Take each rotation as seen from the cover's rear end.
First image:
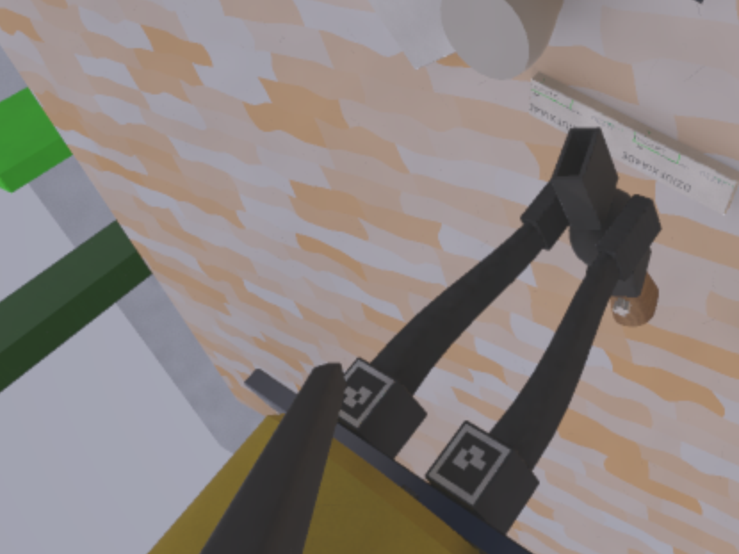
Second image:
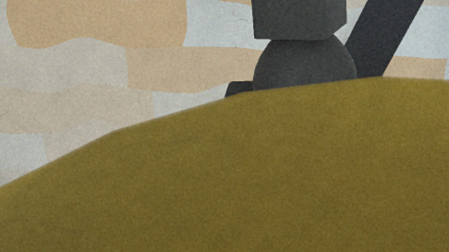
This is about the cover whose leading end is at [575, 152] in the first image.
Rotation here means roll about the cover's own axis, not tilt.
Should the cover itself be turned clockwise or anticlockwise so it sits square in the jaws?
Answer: Anticlockwise

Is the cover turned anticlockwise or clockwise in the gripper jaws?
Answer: Clockwise
